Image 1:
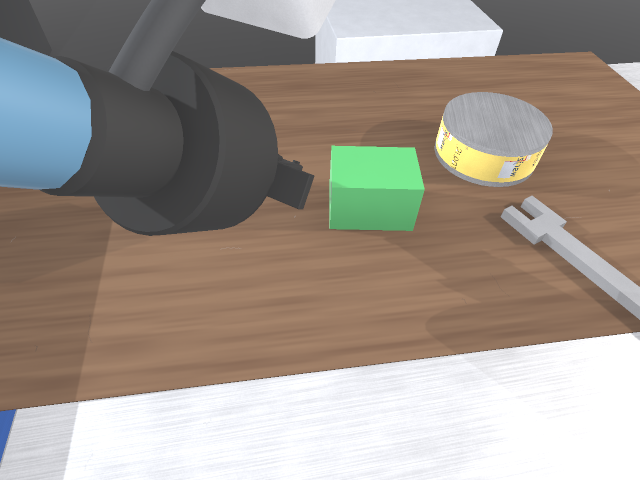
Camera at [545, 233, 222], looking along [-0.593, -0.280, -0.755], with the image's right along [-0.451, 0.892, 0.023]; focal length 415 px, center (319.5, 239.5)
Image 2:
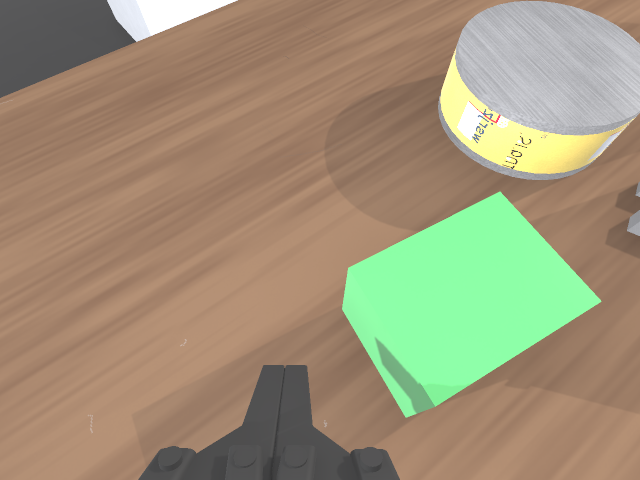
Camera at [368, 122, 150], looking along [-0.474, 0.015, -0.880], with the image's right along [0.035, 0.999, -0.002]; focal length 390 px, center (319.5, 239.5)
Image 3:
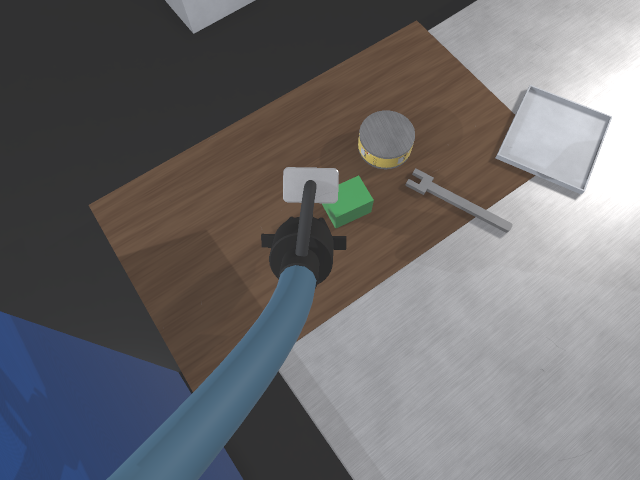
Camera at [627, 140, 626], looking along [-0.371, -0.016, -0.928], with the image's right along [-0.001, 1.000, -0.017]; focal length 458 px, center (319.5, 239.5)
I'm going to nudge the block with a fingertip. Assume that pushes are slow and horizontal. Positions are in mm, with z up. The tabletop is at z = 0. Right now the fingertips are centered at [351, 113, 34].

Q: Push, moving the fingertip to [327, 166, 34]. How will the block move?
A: It slides along with almost no turn.

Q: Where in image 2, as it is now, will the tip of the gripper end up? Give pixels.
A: [457, 298]

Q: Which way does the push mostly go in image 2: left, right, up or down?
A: right

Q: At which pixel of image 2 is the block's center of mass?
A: [452, 305]
